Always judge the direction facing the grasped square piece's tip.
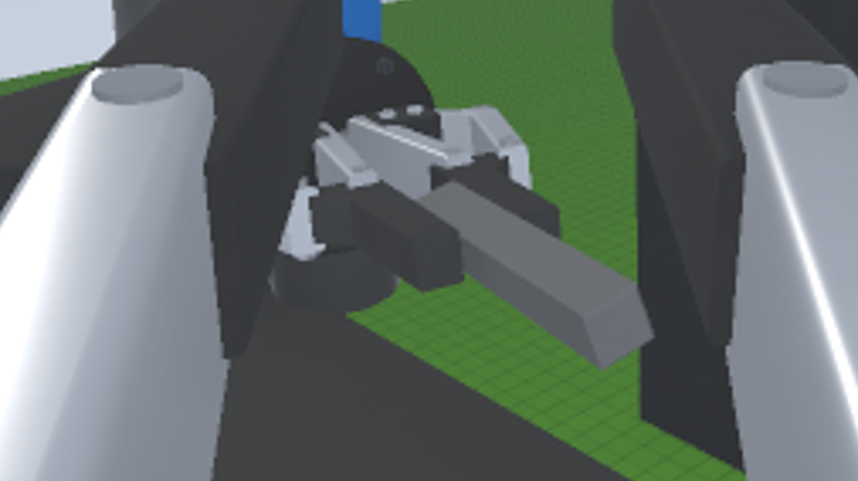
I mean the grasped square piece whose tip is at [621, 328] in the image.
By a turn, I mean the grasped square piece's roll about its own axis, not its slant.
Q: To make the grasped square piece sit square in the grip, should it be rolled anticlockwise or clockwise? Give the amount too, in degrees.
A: 16.2° clockwise

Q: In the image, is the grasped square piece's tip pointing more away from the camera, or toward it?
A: Toward

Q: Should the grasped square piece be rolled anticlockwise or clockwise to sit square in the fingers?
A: Clockwise
